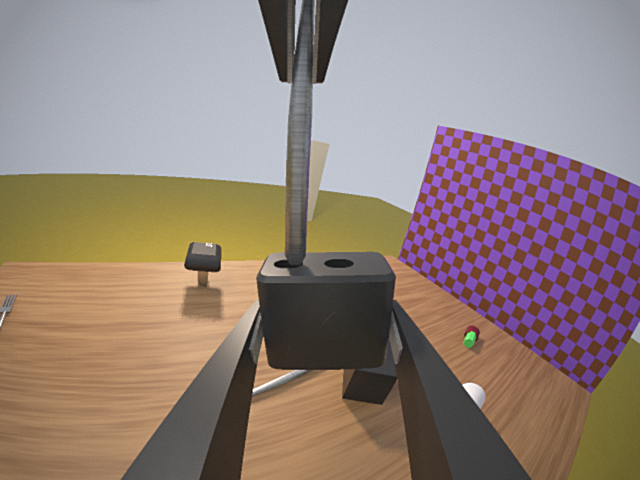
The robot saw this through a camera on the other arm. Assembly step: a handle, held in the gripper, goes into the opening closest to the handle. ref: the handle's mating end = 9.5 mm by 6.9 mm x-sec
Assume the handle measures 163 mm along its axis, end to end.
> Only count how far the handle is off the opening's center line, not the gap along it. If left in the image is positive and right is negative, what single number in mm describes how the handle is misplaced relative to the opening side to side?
-3.2 mm
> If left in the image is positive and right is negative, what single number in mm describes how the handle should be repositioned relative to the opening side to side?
+3.2 mm
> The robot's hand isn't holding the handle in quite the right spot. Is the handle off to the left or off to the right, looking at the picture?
It's off to the right.
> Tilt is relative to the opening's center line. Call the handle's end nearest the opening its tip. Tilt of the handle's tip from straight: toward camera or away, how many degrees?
Away, 5°
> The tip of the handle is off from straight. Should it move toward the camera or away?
toward
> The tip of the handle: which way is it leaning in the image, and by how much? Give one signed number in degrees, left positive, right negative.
3°
